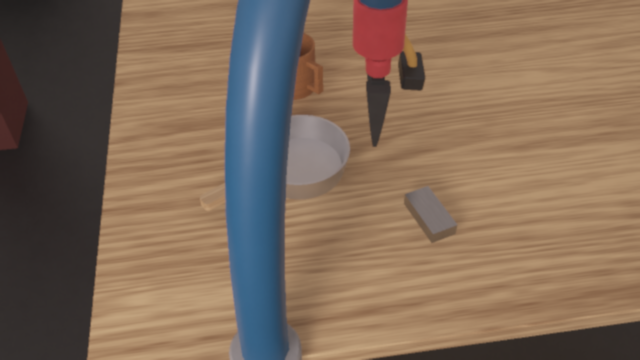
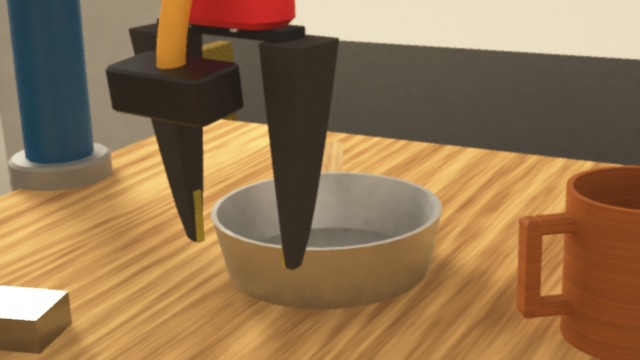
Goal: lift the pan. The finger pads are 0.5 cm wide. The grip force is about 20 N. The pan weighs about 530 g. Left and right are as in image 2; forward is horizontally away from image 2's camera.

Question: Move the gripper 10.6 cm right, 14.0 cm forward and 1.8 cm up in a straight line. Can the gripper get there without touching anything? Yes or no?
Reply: Yes
